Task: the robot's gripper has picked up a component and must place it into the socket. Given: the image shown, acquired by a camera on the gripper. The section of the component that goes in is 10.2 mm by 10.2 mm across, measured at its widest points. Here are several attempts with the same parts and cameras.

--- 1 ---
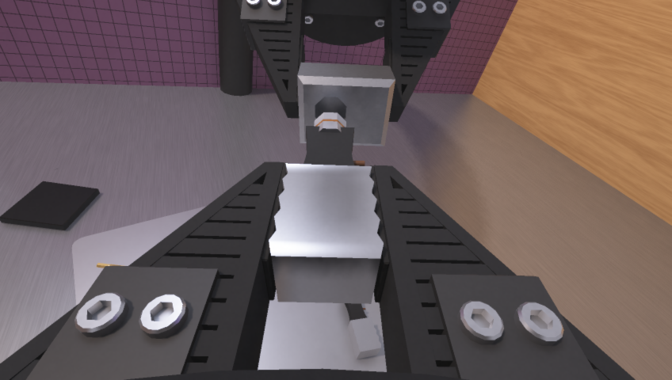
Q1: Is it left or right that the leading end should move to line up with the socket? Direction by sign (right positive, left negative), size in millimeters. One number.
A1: 0.0

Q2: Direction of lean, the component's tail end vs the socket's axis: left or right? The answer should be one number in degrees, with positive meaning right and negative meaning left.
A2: 0

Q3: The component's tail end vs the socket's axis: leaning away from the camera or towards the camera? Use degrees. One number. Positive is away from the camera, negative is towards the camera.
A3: 0

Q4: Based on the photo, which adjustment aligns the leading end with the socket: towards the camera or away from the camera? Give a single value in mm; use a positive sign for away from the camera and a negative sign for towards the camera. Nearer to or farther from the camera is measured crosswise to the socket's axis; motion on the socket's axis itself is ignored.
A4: 0.0
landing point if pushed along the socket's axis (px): (330, 111)

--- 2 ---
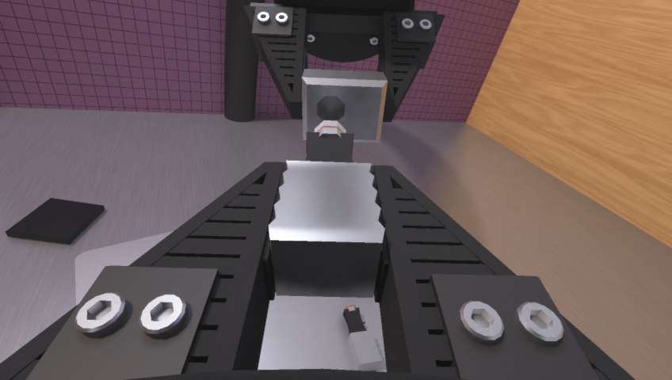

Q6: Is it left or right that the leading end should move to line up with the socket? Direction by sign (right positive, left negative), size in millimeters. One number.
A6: 0.0

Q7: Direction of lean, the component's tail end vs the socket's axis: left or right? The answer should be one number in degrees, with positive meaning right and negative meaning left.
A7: 0

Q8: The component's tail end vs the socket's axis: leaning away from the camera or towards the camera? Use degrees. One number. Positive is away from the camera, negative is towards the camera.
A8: 0

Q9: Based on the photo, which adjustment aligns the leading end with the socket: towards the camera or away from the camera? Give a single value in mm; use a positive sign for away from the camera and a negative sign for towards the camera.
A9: -0.1
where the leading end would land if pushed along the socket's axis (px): (330, 110)

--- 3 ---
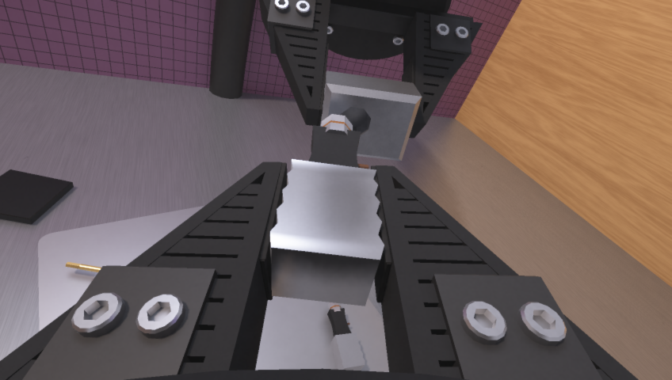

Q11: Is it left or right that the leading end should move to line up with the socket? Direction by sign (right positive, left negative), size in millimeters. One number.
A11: 6.3

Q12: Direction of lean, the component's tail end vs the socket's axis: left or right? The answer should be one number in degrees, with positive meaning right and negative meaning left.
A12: -4

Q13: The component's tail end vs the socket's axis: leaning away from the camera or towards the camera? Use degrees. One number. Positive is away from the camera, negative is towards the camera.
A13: 0

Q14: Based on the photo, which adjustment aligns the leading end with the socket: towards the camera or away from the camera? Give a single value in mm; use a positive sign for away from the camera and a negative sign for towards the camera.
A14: 2.2
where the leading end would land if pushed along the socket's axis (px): (336, 118)

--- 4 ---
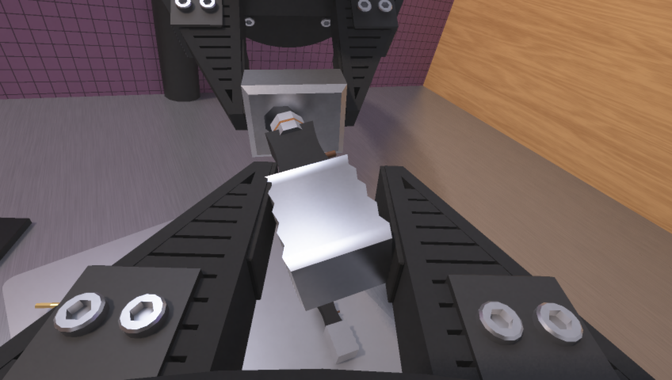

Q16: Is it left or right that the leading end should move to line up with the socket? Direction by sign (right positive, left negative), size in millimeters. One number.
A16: -1.6

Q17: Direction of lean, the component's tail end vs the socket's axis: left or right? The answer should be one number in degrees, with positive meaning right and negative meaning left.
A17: 9

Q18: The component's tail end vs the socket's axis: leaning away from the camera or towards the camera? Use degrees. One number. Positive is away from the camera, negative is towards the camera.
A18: 0

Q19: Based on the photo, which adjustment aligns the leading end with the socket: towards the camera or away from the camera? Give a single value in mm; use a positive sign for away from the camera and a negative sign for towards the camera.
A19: 0.2
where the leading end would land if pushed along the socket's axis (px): (286, 121)

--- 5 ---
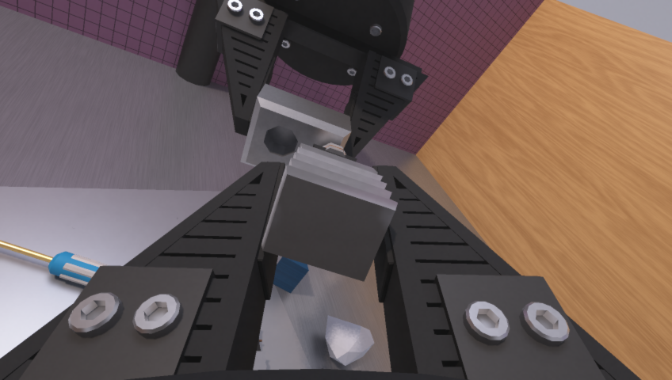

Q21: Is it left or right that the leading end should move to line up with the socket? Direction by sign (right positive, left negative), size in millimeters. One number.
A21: -18.1

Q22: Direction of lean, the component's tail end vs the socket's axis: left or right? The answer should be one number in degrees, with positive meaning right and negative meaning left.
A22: -3

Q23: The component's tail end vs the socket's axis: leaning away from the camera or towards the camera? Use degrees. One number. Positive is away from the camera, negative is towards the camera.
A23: -17

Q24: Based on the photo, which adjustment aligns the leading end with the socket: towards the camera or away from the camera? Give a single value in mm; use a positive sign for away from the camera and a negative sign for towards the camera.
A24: -1.3
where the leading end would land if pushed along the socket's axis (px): (331, 154)

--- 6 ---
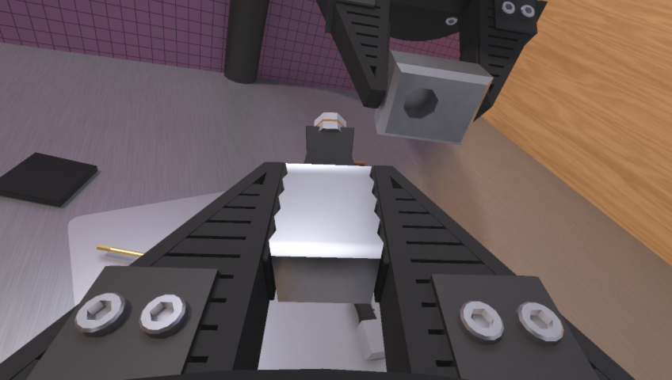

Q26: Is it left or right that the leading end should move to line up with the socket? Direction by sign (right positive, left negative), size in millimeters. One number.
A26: 30.7

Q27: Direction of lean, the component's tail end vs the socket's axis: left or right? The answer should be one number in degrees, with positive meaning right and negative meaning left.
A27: 0

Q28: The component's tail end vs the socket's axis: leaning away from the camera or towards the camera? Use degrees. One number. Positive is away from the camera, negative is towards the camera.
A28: 0
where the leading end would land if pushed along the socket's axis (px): (330, 114)
